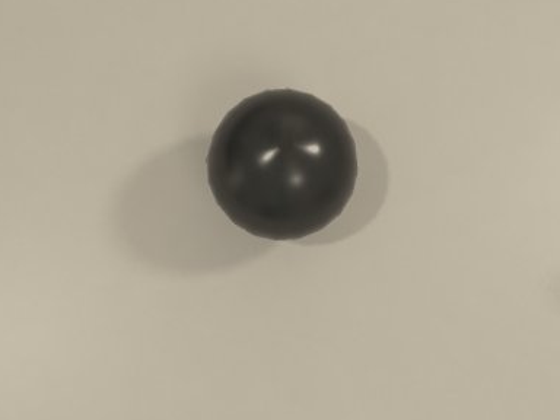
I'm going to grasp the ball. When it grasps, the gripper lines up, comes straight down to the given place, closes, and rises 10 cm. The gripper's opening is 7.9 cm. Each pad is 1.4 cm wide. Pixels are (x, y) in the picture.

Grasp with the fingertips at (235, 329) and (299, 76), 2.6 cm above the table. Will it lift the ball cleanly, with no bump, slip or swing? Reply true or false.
true
